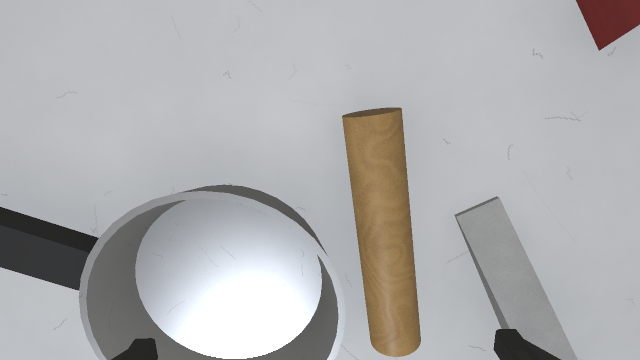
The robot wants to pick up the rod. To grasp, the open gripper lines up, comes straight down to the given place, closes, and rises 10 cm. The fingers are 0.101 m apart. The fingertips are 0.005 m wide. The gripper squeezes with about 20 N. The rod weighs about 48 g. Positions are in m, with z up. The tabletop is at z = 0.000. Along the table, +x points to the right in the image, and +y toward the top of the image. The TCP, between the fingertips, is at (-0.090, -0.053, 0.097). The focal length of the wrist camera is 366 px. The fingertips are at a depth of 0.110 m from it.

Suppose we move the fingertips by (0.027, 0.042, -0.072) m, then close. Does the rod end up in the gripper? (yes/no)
no
